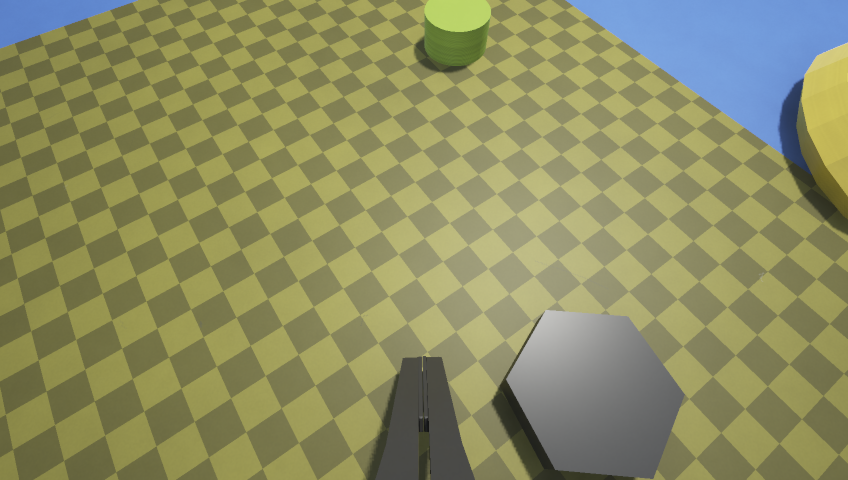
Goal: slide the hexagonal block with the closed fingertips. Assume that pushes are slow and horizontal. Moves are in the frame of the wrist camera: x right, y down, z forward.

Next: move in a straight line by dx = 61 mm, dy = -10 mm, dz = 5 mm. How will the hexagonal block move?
It slides, and turns clockwise by about 25° (seen from above).

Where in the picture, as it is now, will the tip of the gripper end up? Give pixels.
[591, 329]

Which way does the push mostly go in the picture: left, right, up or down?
right

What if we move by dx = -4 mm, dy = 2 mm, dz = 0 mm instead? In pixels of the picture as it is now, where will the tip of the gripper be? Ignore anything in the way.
[411, 369]

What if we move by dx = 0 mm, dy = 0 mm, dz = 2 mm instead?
[422, 360]
